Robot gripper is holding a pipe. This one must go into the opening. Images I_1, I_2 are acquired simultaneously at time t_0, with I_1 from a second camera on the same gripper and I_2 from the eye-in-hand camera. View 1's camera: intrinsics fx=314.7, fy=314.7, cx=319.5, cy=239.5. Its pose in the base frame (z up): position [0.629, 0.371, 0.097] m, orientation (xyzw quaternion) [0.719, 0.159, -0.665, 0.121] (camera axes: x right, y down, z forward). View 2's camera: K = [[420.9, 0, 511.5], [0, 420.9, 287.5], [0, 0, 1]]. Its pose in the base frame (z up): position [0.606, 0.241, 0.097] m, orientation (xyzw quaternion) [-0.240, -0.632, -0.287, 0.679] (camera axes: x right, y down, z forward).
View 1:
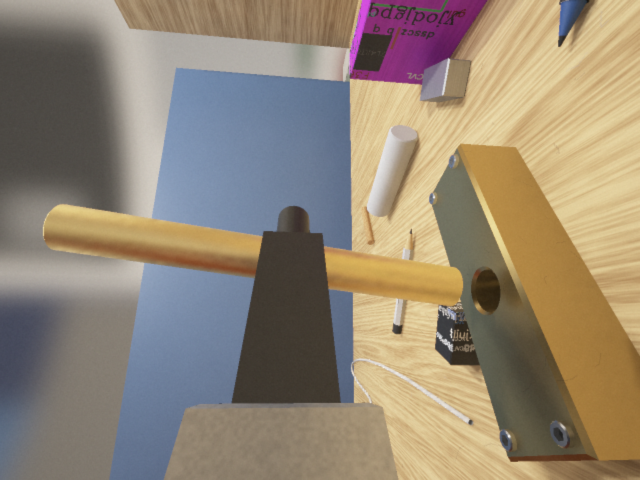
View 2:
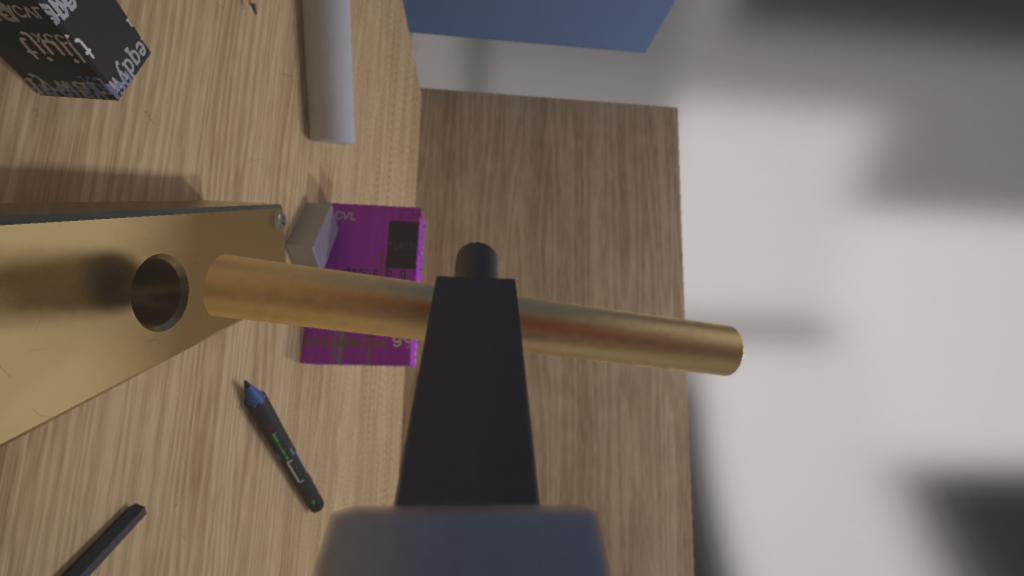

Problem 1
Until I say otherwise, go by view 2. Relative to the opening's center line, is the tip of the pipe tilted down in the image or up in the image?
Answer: up

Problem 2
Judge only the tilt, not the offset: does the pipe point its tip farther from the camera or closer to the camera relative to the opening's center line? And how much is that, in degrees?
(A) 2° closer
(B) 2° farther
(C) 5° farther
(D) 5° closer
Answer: D

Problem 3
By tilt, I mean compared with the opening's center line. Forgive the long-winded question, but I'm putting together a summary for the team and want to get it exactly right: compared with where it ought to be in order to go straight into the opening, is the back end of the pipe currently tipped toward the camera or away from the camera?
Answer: Away

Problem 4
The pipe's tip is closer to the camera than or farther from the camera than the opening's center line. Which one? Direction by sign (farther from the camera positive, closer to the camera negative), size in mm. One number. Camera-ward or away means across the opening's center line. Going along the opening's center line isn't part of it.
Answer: 1.7
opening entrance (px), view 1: (484, 290)
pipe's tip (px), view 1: (450, 286)
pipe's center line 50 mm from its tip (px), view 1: (318, 266)
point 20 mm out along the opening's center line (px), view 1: (431, 289)
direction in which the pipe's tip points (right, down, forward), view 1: [0.98, 0.16, 0.14]
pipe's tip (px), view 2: (221, 285)
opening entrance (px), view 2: (162, 292)
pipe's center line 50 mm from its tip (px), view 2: (438, 313)
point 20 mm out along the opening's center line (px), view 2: (255, 295)
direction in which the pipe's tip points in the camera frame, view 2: [-0.97, -0.14, -0.17]
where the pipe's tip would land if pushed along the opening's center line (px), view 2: (168, 283)
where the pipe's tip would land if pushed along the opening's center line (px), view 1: (480, 287)

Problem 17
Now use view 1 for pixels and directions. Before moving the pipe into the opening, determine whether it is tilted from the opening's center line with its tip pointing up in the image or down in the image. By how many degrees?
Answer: down, 7°

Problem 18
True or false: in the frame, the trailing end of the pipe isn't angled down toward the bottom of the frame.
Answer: True
